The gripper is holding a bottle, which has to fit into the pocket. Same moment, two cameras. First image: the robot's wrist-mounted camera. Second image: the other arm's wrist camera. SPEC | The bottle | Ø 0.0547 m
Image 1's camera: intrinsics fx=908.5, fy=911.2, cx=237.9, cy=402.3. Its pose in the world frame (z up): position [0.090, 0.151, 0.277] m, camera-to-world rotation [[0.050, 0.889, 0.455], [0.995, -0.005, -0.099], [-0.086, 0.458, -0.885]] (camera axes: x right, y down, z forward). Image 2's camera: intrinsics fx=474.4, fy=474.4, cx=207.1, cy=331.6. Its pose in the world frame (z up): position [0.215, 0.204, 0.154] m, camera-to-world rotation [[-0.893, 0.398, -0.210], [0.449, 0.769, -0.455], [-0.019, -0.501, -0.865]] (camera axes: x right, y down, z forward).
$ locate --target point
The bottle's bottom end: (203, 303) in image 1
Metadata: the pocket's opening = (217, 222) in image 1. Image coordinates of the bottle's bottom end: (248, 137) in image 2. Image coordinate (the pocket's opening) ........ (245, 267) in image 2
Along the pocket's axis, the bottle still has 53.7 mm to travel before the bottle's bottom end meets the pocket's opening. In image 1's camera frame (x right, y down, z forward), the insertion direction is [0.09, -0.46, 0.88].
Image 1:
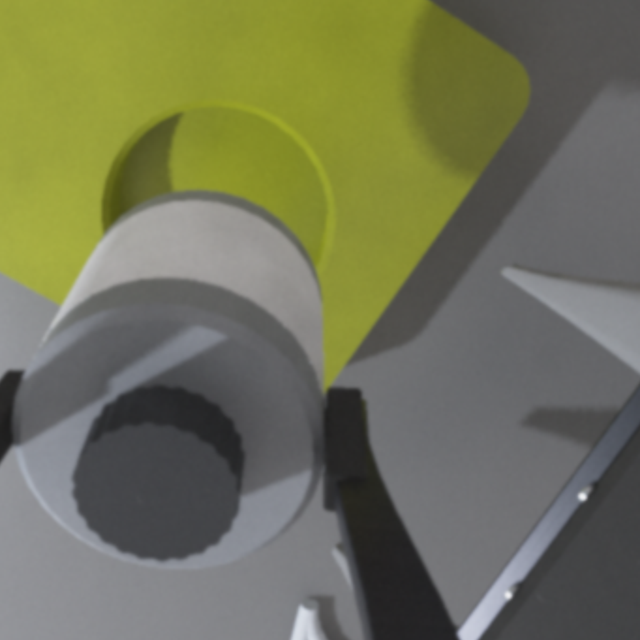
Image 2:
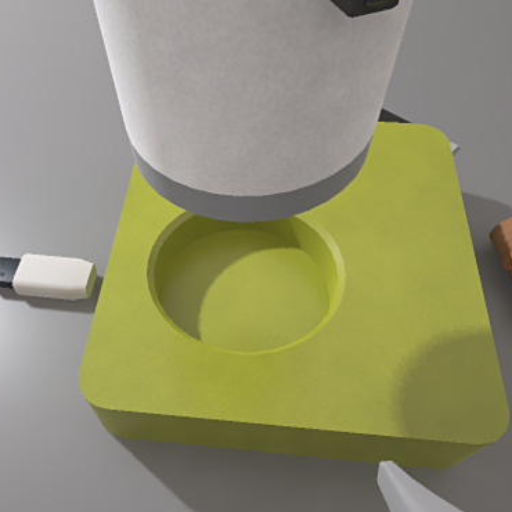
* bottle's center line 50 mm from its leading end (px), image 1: (175, 415)
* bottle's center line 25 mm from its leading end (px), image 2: (250, 27)

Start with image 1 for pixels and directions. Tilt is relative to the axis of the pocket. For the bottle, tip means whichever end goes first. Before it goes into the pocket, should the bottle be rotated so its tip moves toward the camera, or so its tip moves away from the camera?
It should be rotated so its tip moves away from the camera.
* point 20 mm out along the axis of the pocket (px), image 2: (248, 225)
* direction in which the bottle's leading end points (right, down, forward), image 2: [0.06, 0.47, 0.88]

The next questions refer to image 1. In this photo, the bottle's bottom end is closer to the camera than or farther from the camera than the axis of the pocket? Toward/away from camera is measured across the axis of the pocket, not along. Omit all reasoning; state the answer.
farther

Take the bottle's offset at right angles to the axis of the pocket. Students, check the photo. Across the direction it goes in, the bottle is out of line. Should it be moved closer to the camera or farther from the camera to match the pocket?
Closer
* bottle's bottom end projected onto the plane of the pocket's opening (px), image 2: (239, 275)
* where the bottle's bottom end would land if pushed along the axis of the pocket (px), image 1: (226, 234)
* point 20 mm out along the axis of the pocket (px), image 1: (209, 244)

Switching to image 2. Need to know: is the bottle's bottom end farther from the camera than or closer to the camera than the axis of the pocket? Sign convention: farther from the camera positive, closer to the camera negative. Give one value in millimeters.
-3.8
